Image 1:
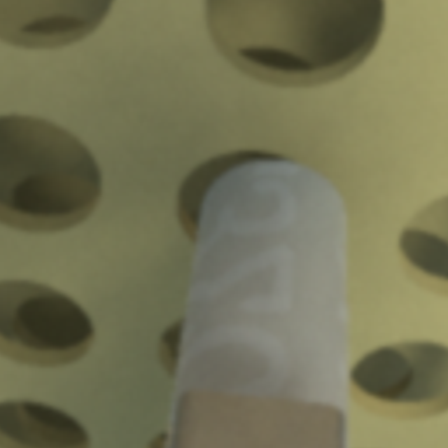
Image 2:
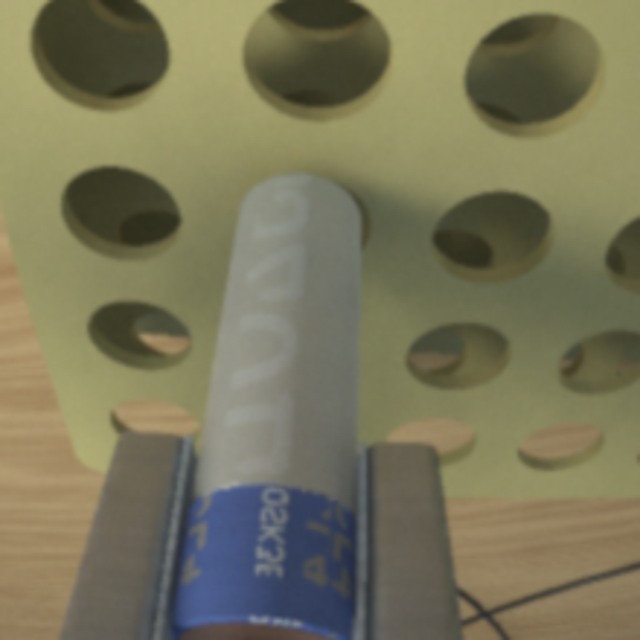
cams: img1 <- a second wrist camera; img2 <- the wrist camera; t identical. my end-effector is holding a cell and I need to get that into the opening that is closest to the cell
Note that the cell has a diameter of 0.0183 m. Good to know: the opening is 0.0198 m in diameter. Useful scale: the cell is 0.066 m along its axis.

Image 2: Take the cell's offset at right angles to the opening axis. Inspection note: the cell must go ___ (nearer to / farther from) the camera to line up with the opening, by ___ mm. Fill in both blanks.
Farther from, 2.6 mm

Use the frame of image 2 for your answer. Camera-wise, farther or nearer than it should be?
Nearer

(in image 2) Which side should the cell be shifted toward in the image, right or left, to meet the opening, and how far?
Right, 1.1 mm

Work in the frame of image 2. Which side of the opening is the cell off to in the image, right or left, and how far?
Left, 1.1 mm
